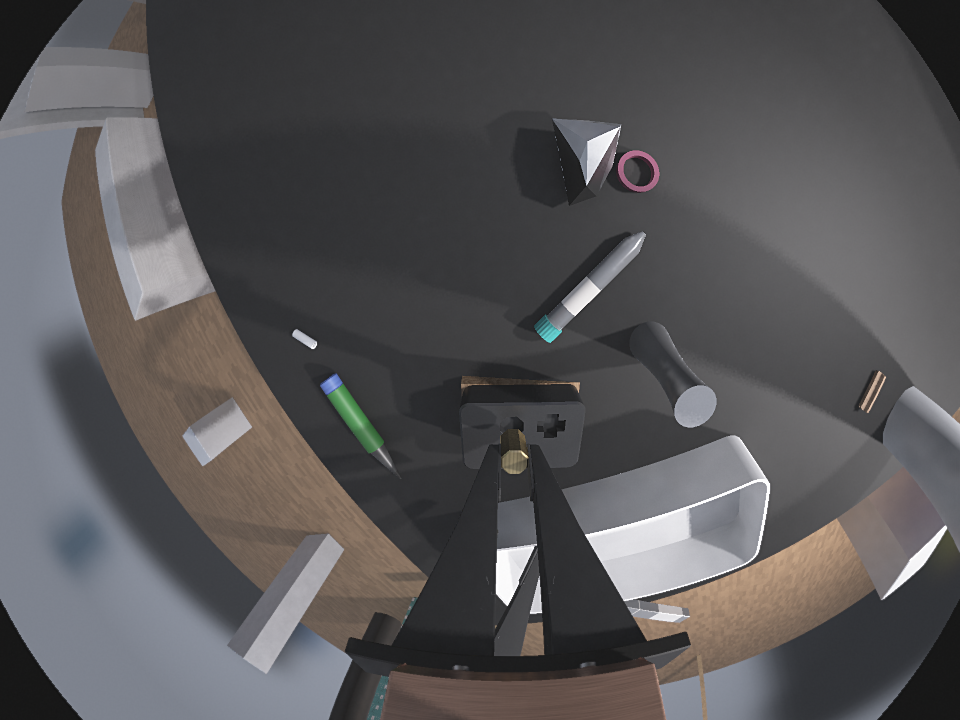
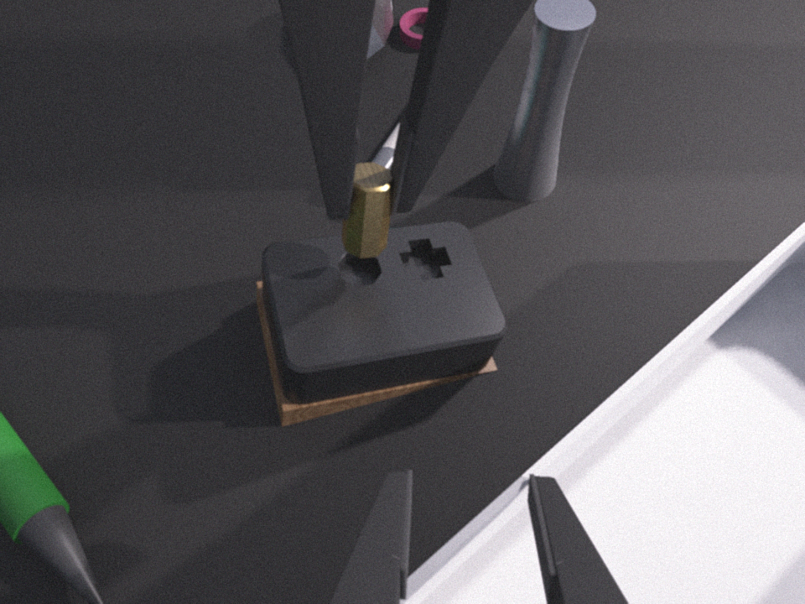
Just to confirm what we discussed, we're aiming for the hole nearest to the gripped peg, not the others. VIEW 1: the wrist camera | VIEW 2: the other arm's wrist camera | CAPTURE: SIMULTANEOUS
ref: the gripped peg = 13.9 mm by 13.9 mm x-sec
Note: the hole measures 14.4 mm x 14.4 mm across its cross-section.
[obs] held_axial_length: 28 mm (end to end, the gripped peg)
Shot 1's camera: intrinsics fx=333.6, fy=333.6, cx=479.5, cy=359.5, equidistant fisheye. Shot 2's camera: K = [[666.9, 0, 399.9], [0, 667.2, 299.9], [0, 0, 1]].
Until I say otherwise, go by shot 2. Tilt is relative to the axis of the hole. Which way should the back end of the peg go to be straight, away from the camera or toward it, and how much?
Toward the camera, 10 degrees.
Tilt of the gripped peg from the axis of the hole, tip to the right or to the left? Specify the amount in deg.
Right, 4 deg
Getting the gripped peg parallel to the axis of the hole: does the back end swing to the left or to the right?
Right
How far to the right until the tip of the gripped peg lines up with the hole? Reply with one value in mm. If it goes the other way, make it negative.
0.0
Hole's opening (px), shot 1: (511, 426)
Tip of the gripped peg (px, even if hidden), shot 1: (512, 439)
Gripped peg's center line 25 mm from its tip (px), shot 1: (514, 459)
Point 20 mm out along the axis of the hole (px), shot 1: (512, 446)
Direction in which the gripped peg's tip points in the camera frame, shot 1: [0.05, -0.21, 0.98]
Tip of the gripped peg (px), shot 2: (363, 244)
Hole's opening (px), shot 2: (359, 267)
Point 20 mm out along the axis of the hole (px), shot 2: (366, 231)
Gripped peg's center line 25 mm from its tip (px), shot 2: (369, 183)
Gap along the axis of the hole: 13.1 mm
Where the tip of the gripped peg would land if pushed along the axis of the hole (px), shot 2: (359, 267)
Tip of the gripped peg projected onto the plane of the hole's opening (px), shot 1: (511, 426)
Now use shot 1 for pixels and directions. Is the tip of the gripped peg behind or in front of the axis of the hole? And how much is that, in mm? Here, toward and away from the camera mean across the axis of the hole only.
0.0 mm
